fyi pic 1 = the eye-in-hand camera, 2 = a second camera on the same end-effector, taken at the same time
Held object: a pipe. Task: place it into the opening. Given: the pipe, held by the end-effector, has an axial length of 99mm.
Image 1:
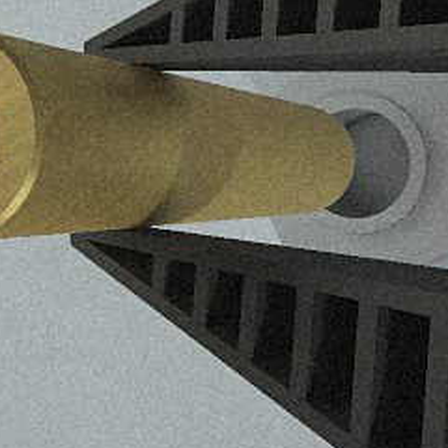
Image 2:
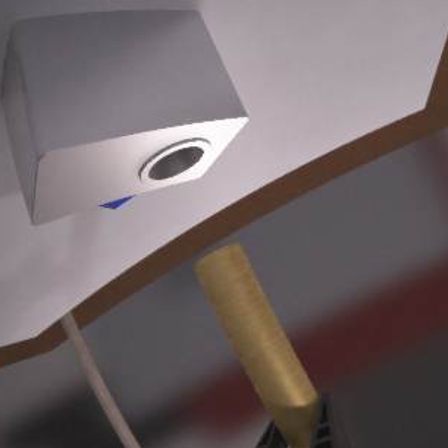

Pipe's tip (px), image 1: (301, 159)
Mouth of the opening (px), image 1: (354, 163)
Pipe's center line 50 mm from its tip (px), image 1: (183, 150)
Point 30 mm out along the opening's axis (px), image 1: (311, 160)
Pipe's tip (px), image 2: (216, 255)
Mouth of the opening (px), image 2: (176, 163)
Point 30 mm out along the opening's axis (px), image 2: (208, 236)
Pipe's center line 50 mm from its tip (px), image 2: (283, 385)
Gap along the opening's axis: 37 mm
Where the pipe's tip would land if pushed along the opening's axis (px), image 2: (175, 163)
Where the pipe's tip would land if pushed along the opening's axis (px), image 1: (356, 163)
